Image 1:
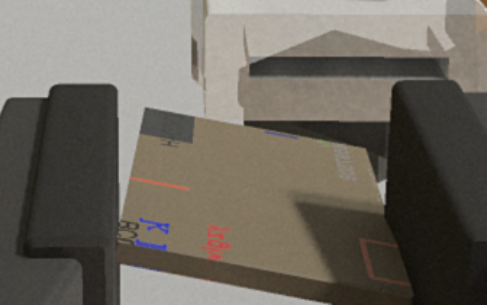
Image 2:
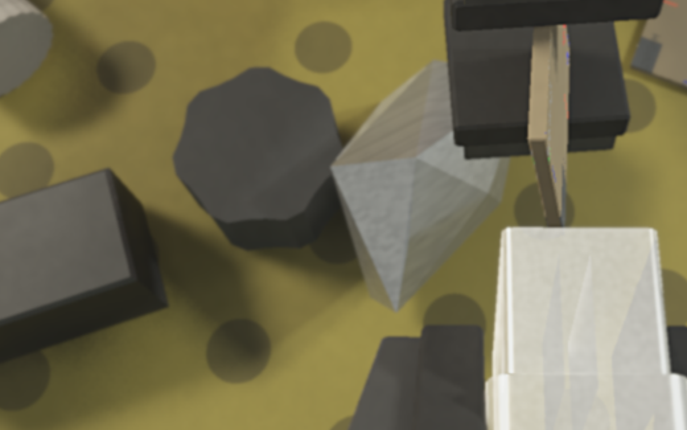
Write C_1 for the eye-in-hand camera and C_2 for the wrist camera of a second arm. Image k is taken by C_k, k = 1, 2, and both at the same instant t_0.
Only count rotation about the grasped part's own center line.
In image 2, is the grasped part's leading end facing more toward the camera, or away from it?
Toward
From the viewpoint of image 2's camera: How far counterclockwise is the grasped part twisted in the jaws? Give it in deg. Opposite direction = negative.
10
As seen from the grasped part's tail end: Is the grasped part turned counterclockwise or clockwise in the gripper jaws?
Clockwise
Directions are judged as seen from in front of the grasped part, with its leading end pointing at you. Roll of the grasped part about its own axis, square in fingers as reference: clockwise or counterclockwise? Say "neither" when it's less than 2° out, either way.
Counterclockwise
